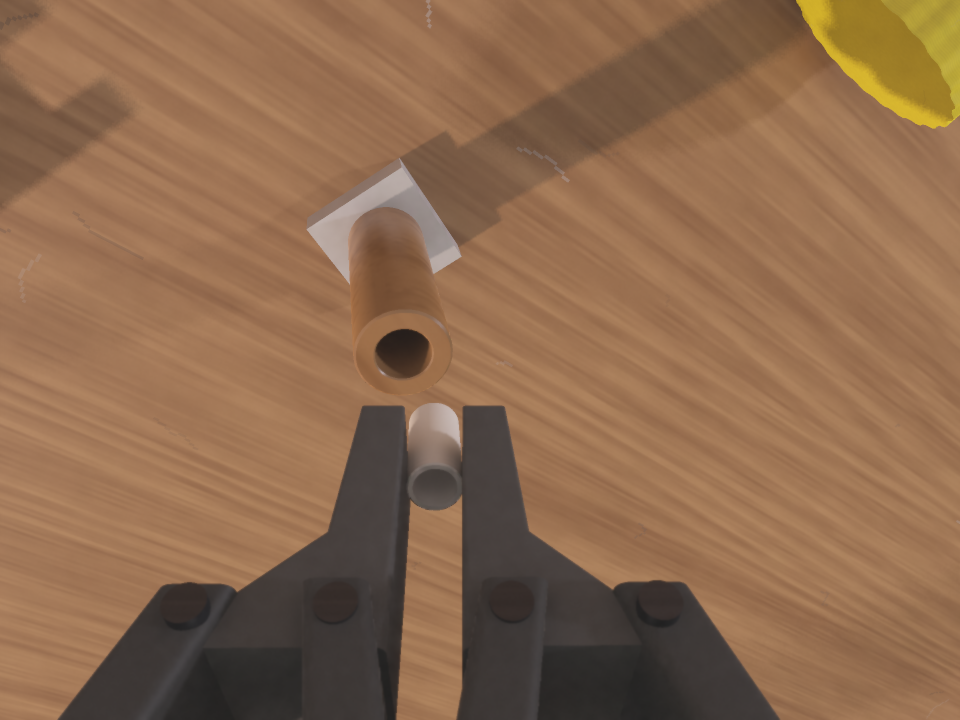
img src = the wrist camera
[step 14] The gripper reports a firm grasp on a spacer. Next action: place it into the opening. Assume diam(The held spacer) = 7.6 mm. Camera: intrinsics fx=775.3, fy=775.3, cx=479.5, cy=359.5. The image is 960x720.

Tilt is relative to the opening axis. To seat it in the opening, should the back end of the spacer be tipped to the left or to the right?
right
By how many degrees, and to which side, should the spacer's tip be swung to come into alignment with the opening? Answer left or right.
5 degrees, left
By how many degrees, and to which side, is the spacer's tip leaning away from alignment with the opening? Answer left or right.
5 degrees, right
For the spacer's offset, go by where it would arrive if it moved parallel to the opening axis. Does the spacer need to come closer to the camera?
Yes.
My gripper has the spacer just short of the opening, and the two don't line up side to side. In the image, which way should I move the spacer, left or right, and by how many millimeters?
Left, 2.7 mm
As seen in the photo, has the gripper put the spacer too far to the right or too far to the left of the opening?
It has put it too far to the right.
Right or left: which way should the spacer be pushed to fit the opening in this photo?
It should be pushed to the left.
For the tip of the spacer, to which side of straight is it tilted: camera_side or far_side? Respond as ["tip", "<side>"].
["tip", "far_side"]
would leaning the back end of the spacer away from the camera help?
yes
